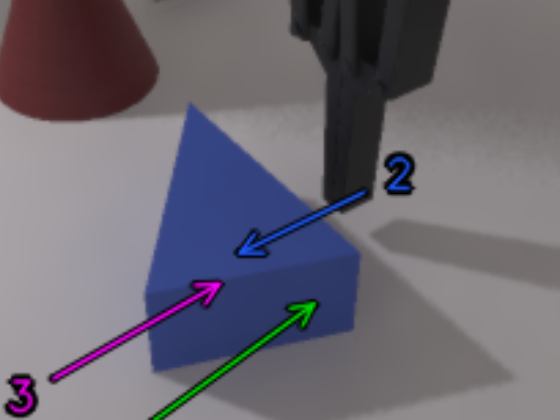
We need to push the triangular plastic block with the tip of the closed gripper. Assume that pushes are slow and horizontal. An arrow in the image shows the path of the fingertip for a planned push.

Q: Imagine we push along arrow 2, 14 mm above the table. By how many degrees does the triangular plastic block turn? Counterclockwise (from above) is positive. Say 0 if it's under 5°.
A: 0
